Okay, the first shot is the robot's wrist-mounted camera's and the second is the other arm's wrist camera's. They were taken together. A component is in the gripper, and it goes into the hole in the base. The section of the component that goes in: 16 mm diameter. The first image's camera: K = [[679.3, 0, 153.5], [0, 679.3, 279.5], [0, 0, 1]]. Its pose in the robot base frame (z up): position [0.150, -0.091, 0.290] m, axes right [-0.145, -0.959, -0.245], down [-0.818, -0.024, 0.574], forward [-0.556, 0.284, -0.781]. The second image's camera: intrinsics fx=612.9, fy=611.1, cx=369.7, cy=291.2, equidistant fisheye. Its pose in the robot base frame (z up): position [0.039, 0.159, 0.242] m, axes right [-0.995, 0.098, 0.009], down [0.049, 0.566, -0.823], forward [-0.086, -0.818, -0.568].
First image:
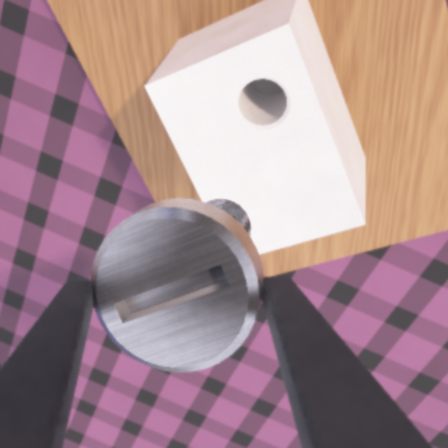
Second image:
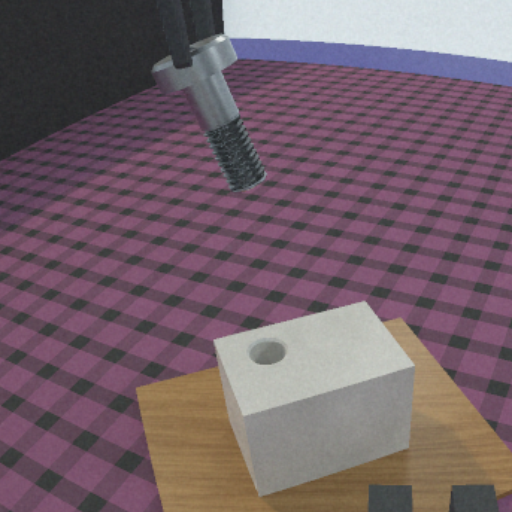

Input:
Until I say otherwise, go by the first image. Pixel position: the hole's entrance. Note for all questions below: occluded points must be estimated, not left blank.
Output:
[262, 103]

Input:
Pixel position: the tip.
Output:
[221, 228]

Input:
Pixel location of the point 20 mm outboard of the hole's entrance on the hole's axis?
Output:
[254, 126]

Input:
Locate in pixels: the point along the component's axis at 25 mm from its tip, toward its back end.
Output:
[203, 251]

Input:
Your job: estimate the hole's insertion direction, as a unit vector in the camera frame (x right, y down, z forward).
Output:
[0.25, -0.57, 0.78]

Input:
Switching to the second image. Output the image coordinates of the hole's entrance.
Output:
[267, 350]

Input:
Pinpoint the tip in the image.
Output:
[249, 183]

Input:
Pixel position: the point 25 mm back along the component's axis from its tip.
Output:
[222, 126]

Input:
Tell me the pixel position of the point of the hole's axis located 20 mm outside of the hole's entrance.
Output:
[263, 316]

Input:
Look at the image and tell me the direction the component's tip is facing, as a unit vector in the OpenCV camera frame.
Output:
[0.32, 0.78, 0.54]

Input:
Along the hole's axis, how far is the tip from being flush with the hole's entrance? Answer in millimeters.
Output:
84 mm

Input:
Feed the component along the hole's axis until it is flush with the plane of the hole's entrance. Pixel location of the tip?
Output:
[267, 350]

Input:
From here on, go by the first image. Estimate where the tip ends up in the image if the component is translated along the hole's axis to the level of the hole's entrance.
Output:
[261, 103]

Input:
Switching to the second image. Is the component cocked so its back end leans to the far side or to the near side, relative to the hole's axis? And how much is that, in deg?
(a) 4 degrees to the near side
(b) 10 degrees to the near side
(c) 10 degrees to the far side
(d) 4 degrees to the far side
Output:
d

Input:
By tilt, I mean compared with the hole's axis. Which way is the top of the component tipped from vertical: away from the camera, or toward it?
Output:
away

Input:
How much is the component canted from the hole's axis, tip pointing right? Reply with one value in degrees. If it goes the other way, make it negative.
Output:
19

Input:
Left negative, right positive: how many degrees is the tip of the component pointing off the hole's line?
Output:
19°
